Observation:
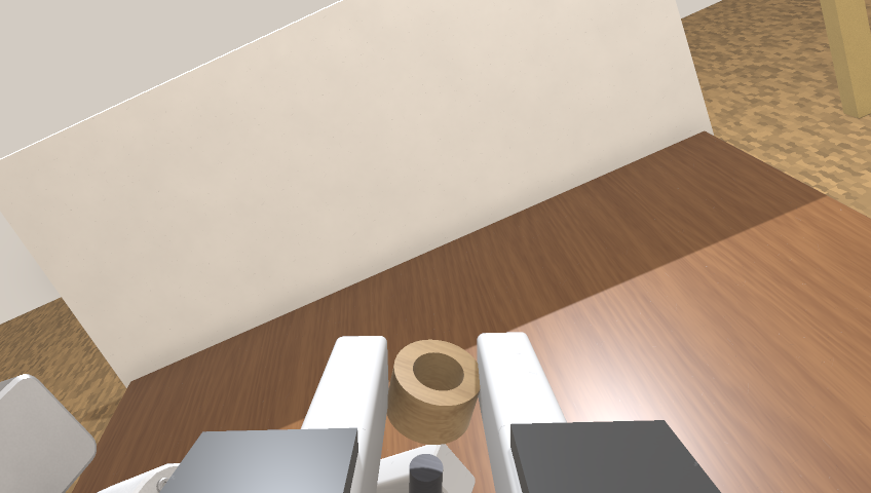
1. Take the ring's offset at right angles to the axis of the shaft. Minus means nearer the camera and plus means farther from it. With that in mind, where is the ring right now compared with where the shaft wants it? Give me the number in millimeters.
+2.1 mm
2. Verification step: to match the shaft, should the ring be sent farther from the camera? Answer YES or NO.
NO
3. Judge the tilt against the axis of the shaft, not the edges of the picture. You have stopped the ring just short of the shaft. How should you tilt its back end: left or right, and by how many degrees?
Left, 9°
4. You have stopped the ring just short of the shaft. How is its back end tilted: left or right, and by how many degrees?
Right, 9°
